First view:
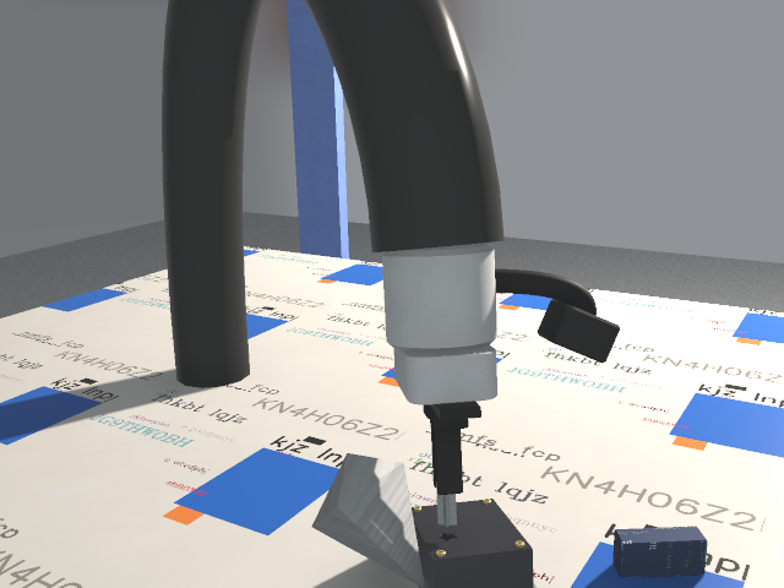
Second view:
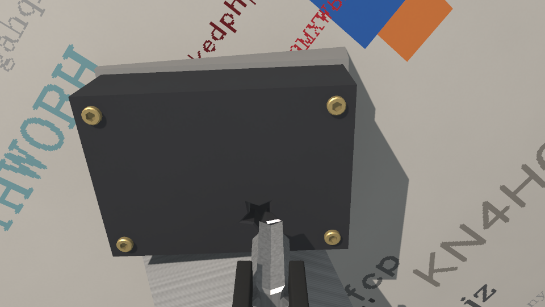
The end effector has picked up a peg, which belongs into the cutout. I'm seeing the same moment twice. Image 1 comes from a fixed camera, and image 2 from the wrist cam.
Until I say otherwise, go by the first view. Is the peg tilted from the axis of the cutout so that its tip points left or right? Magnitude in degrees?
0°
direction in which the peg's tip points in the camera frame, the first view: [0.05, 0.99, 0.11]

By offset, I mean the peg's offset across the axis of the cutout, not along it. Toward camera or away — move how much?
3.5 mm away from the camera.

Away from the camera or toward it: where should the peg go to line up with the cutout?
Away from it
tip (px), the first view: [447, 524]
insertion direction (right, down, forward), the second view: [0.00, -0.43, 0.90]
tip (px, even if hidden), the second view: [270, 232]
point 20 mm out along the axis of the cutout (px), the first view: [445, 503]

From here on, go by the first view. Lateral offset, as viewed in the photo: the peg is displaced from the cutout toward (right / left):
Right

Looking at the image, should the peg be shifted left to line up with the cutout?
Yes
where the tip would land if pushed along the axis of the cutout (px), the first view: [448, 538]
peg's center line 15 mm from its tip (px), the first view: [446, 499]
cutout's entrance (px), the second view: [259, 215]
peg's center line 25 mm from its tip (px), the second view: [270, 297]
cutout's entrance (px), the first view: [447, 536]
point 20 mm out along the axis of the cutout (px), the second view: [257, 259]
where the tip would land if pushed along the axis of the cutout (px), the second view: [270, 215]

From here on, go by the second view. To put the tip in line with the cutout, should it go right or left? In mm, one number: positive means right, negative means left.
-3.5

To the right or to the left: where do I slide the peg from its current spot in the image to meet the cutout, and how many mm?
To the left, 3.5 mm
